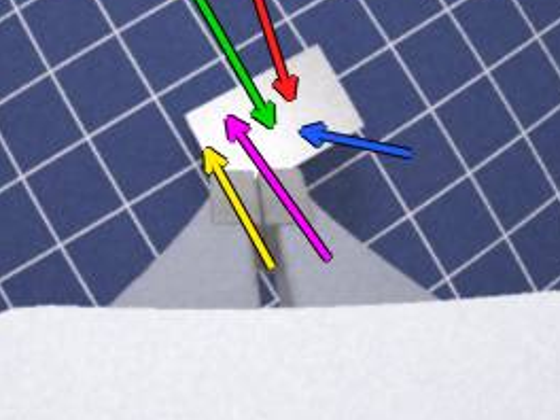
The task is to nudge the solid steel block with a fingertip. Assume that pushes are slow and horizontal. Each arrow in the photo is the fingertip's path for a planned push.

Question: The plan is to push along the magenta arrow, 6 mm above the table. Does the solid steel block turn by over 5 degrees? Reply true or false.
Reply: true
